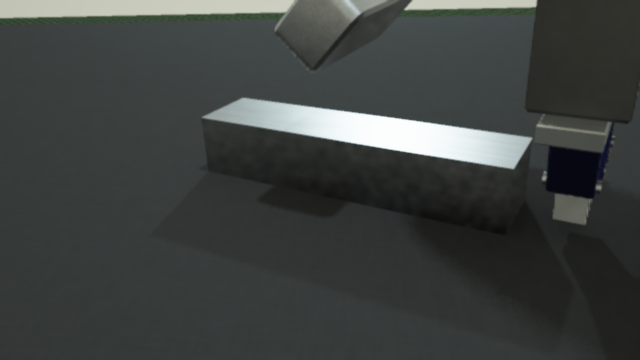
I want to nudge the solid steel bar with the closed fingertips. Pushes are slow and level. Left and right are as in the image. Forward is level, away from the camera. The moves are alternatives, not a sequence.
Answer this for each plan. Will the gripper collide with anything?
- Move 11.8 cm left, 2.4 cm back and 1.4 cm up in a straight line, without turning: Yes.
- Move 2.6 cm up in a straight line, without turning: No.
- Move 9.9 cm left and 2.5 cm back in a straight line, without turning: Yes.
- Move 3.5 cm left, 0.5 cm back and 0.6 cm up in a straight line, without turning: Yes.
